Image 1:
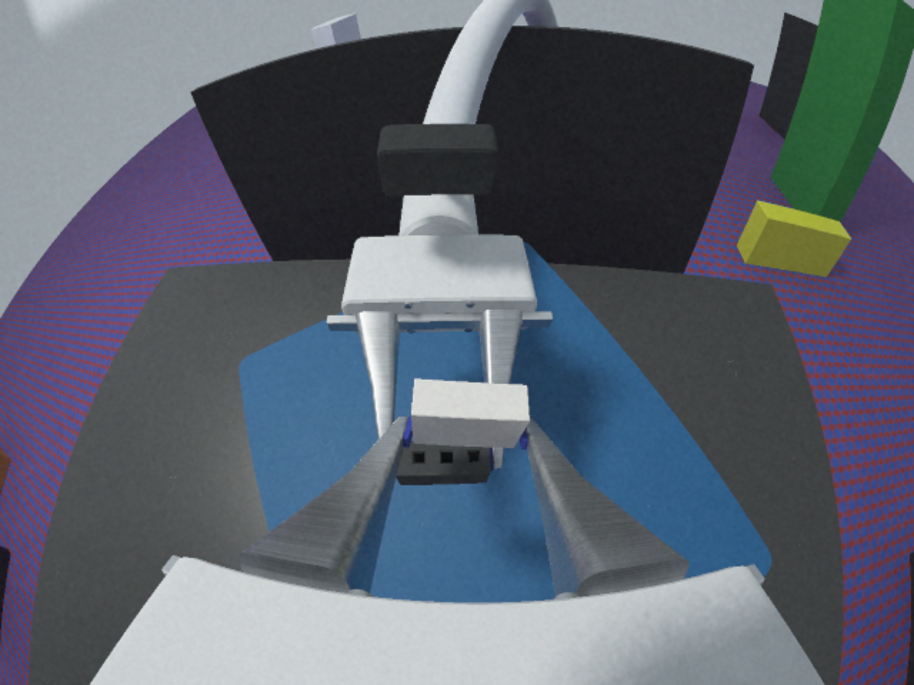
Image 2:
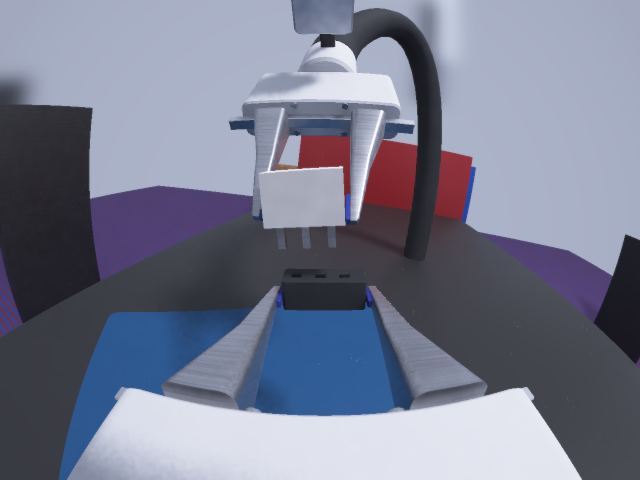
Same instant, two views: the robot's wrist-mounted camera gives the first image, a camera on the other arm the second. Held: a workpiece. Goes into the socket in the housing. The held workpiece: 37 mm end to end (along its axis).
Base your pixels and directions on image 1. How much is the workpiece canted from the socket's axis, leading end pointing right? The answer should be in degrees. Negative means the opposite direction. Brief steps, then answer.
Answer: Leading end at (461, 441)
30 mm back along its center line: (469, 409)
If it were straight, that would be at (464, 409)
The difference has a component of 4.9 px right
At about 3.02 px/mm, that's 4.9 / 3.02 = 1.6 mm
Its rear end leans asin(1.6 / 30) = 3° that way, so its leading end points left
So: -3

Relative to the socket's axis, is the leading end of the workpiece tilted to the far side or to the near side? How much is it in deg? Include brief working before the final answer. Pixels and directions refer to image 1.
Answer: If it were straight, the workpiece would be seen about 21° from end-on
It's seen about 21° from end-on
Its rear end leans 21 - 21 = 0°
So: 0°

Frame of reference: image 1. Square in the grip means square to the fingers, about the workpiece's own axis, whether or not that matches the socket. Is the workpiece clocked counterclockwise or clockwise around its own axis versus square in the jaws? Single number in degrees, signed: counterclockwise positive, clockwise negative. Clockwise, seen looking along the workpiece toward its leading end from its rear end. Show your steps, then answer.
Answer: Across its leading end, its midline runs from (427, 439) to (495, 442)
Square in the fingers, that would run from (427, 439) to (495, 442)
So it's rolled about 0°
So: 0

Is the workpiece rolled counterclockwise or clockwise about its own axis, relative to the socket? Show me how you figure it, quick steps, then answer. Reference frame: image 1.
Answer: Across its leading end, its midline runs from (427, 439) to (495, 442)
Matched to the socket, that would run from (427, 441) to (495, 440)
So it's rolled about 4° clockwise
So: clockwise

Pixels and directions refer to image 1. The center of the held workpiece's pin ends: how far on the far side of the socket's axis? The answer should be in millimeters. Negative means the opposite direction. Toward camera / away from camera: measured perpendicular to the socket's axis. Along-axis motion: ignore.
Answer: 2.0

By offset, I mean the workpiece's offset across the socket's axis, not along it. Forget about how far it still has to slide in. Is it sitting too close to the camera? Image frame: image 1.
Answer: No

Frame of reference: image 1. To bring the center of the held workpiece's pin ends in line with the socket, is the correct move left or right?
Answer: left

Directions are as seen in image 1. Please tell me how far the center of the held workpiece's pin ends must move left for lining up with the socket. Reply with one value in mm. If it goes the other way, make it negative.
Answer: 5.9
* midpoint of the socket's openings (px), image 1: (446, 457)
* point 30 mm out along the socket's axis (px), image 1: (446, 431)
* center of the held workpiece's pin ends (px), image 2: (307, 247)
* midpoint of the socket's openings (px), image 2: (320, 275)
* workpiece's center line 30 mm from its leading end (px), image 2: (302, 184)
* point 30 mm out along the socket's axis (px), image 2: (319, 216)
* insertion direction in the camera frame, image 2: [0.00, 0.96, 0.28]
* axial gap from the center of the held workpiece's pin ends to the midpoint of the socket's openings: 15.4 mm
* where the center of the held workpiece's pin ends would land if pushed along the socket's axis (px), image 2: (308, 276)
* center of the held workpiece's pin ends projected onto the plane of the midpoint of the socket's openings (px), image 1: (460, 453)

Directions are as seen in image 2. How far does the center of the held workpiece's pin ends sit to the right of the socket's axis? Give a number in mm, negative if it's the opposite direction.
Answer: -6.0
